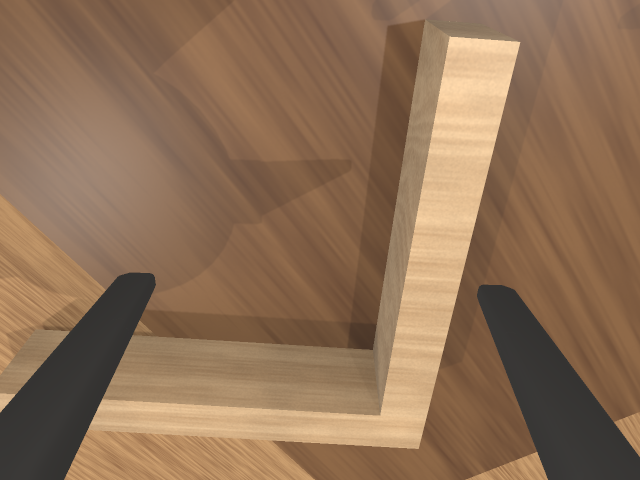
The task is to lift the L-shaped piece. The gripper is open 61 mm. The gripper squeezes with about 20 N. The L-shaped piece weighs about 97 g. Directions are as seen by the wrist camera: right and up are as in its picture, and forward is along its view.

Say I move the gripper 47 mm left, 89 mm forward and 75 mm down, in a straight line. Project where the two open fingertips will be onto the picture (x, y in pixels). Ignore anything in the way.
(106, 466) and (272, 472)

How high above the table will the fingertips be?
42 mm

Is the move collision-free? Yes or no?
Yes

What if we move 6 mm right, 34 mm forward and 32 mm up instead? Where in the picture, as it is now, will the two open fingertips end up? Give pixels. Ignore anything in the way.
(219, 144) and (457, 152)
